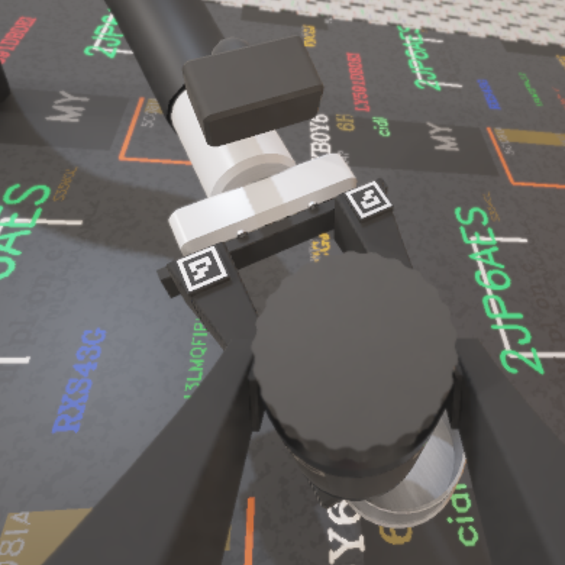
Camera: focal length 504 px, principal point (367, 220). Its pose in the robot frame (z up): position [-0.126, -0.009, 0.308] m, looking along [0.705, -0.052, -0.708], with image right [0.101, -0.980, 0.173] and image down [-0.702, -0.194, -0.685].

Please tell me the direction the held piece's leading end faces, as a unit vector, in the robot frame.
[0.19, -0.14, -0.97]
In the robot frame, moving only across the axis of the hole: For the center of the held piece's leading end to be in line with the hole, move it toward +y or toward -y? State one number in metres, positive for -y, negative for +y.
0.0147
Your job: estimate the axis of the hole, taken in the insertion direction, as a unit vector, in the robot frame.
[0.13, -0.13, -0.98]
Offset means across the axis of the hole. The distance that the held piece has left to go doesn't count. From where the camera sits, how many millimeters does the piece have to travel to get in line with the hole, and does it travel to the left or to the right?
15.1 mm, to the right
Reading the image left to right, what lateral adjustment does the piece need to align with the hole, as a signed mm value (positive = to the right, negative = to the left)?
+15.1 mm
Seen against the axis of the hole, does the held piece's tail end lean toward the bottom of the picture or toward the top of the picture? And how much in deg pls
down, 3°
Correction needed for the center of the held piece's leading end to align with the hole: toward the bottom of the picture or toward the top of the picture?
up
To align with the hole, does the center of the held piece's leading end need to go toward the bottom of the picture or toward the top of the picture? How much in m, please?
up, 0.0010 m
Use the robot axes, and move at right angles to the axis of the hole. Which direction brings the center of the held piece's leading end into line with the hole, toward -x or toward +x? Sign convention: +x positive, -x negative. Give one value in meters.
0.0026
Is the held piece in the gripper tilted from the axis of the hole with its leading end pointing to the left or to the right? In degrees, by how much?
right, 1°
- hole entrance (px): (400, 436)
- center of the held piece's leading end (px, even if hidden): (356, 426)
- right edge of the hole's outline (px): (463, 436)
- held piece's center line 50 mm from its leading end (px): (355, 378)
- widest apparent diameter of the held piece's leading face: 126 px
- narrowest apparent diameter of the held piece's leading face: 119 px
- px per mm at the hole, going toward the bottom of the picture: 3.1
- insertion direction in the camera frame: [-0.03, 0.61, 0.79]
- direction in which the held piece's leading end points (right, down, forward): [-0.02, 0.56, 0.83]
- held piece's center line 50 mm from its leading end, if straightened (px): (358, 366)
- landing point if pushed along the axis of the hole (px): (355, 439)
